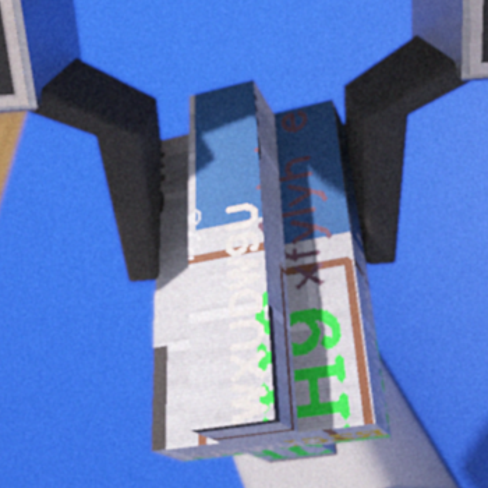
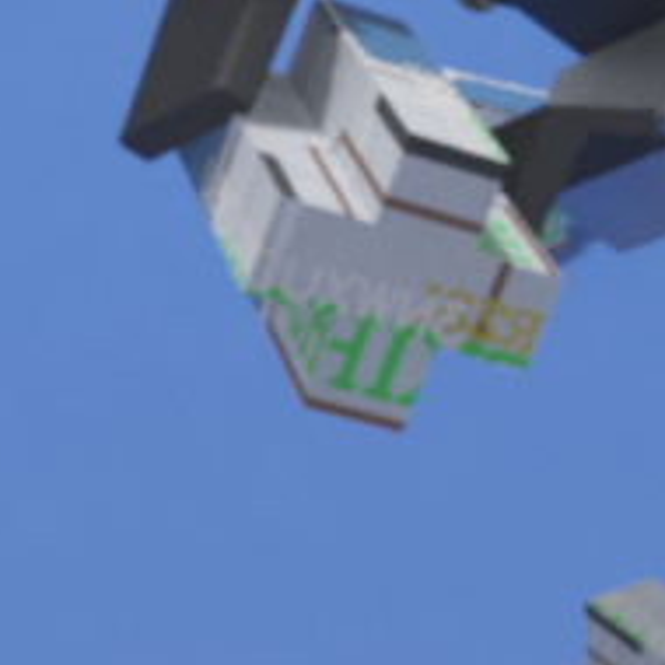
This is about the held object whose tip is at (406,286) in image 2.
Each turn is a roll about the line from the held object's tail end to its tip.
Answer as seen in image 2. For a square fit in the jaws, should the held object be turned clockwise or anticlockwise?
clockwise
